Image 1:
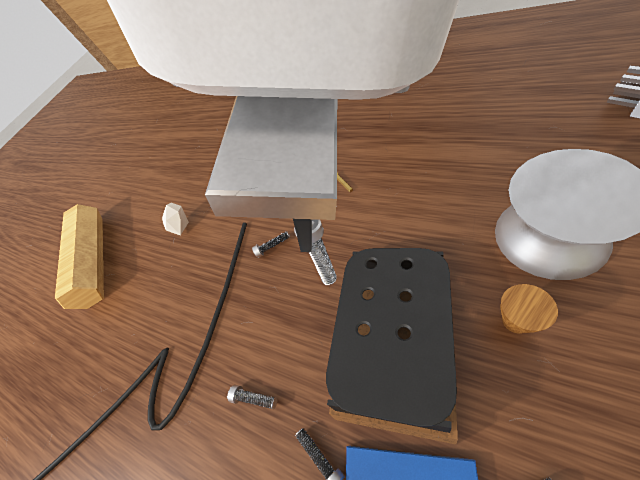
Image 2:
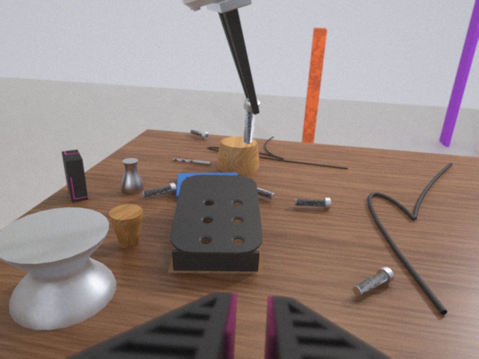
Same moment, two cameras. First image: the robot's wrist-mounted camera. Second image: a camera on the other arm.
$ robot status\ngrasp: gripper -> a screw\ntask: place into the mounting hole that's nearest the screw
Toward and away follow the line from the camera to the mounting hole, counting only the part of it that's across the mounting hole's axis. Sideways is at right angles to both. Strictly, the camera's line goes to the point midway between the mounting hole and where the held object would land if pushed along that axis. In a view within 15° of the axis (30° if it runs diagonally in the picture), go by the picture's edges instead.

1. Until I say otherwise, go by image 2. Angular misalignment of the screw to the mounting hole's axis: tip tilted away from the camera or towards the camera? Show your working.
If it were straight, the screw would be seen about 64° from end-on
It's seen about 56° from end-on
Its rear end leans 64 - 56 = 8° towards the camera, so its tip points away from the camera
Final answer: away

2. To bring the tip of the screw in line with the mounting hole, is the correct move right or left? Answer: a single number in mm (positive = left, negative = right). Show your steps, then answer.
Tip at [247, 141], mounting hole at [237, 202]
Gap along the axis ≈ 63.2 mm
Pushed straight in, it lands at [244, 203]
Its miss has a component of 7.2 px right
Scale that way ≈ 1.08 px/mm
Offset = 7.2 / 1.08 = 6.7 mm
Final answer: 6.7

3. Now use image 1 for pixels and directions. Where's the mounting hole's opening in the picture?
[363, 328]

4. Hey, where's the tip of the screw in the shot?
[329, 279]

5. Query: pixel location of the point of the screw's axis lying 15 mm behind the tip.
[321, 259]

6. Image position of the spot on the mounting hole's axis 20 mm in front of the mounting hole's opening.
[357, 316]

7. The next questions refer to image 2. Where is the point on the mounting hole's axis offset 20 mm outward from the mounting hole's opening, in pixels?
[237, 184]

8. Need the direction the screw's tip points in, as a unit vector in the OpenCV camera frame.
[-0.07, 0.77, 0.64]

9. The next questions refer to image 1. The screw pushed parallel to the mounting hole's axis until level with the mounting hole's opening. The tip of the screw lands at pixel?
[353, 326]

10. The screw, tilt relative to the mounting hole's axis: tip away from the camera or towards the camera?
towards
